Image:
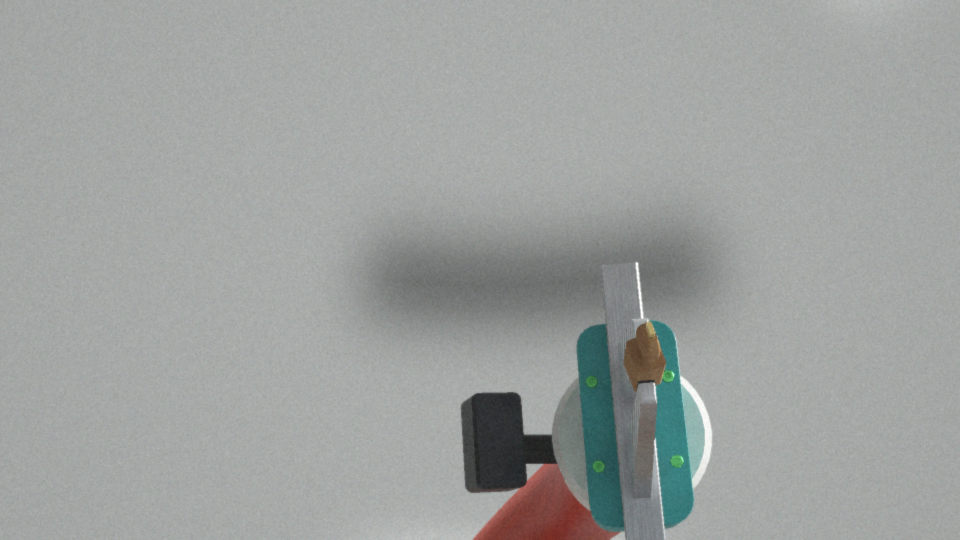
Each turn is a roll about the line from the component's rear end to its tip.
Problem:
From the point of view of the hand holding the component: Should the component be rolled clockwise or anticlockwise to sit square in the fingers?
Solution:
Anticlockwise
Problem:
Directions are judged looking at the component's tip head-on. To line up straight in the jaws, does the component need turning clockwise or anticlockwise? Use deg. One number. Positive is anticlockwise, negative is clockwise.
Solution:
-16
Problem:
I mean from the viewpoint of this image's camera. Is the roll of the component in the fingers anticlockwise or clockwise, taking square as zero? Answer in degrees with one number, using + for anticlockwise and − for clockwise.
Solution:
+16
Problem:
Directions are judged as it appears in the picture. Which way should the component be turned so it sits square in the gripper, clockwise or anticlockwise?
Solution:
Clockwise
